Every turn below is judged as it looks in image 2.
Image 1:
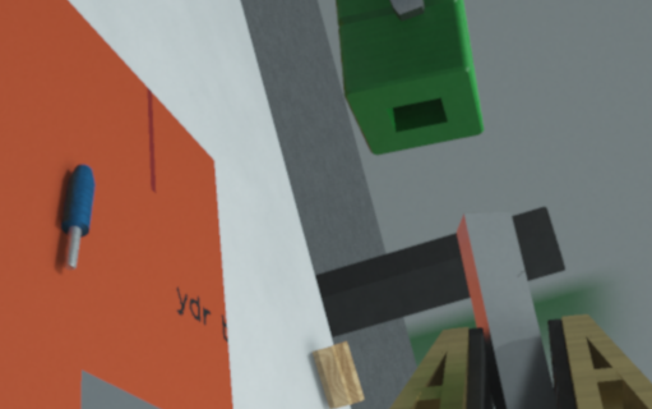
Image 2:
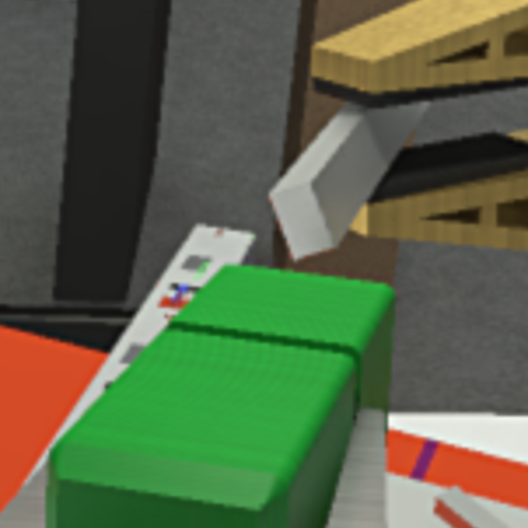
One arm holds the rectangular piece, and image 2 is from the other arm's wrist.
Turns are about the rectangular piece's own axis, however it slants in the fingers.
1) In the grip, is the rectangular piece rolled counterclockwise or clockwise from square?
Counterclockwise
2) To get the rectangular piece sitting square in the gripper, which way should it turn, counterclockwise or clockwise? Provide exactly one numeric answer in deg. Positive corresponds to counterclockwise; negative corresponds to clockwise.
-21
